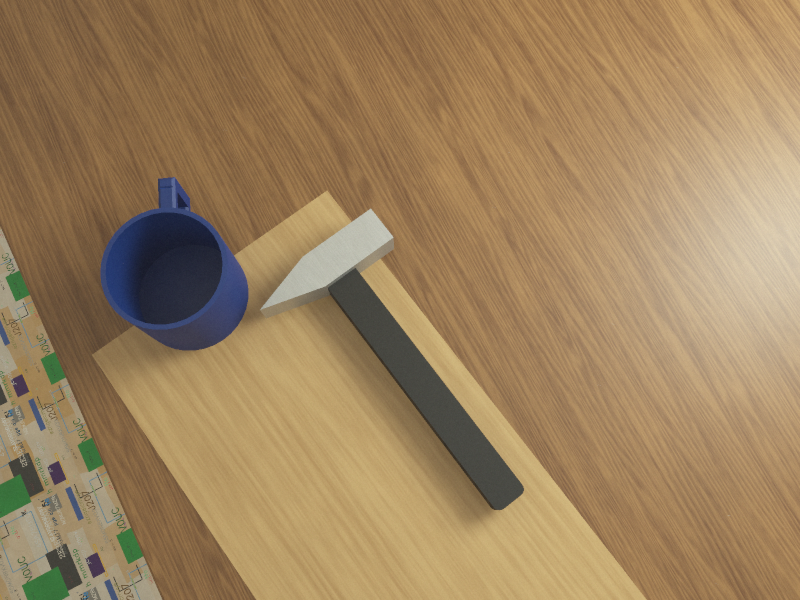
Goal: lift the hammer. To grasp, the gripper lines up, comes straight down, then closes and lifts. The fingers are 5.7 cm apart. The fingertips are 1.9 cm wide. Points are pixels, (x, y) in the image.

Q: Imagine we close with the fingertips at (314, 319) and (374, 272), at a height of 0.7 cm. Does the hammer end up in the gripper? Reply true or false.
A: false
